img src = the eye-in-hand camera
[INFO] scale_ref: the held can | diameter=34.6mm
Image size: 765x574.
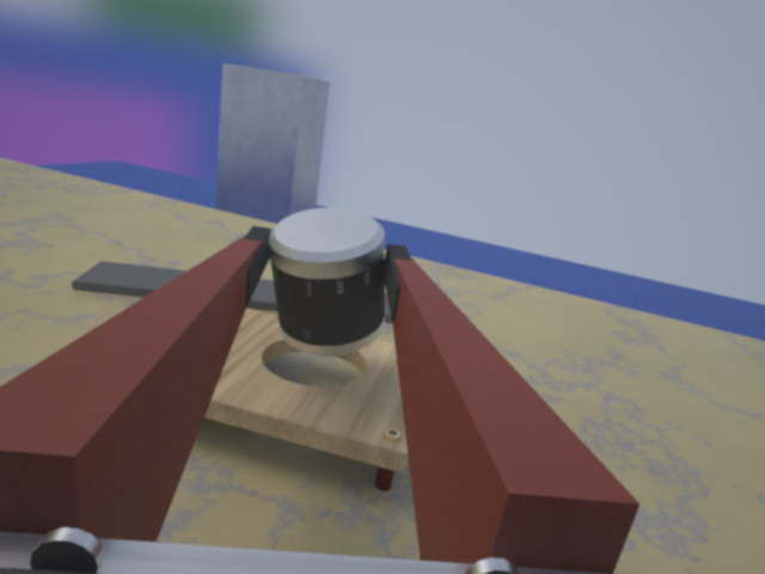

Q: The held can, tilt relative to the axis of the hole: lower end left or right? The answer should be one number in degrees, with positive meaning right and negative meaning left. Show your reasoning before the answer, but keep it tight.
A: Lower end at [332, 327]
30 mm back along its center line: [327, 247]
If it were straight, that would be at [344, 240]
The difference has a component of 15.9 px left
At about 3.24 px/mm, that's 15.9 / 3.24 = 4.9 mm
Its tail end leans asin(4.9 / 30) = 9° that way, so its lower end points right
Answer: 9
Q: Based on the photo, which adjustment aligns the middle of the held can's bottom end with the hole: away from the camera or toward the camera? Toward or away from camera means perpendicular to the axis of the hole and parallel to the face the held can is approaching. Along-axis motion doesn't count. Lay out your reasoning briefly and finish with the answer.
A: Lower end at [332, 327], hole at [314, 359]
Gap along the axis ≈ 14.7 mm
Pushed straight in, it lands at [327, 366]
Its miss has a component of 5.4 px toward the camera
Scale that way ≈ 1.35 px/mm
Offset = 5.4 / 1.35 = 4.0 mm
Answer: away
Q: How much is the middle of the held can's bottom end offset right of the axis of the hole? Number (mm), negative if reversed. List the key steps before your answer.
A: Lower end at [332, 327], hole at [314, 359]
Gap along the axis ≈ 14.7 mm
Pushed straight in, it lands at [327, 366]
Its miss has a component of 13.6 px right
Scale that way ≈ 2.91 px/mm
Offset = 13.6 / 2.91 = 4.7 mm
Answer: 4.7
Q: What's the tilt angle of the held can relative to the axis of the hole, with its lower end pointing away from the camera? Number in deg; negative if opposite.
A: 13
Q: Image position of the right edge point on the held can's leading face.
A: [378, 326]
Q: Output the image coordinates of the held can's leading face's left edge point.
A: [287, 327]
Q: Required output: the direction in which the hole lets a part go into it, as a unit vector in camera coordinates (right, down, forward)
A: [-0.15, 0.94, 0.32]
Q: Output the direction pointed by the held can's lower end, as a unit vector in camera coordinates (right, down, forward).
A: [0.01, 0.85, 0.53]
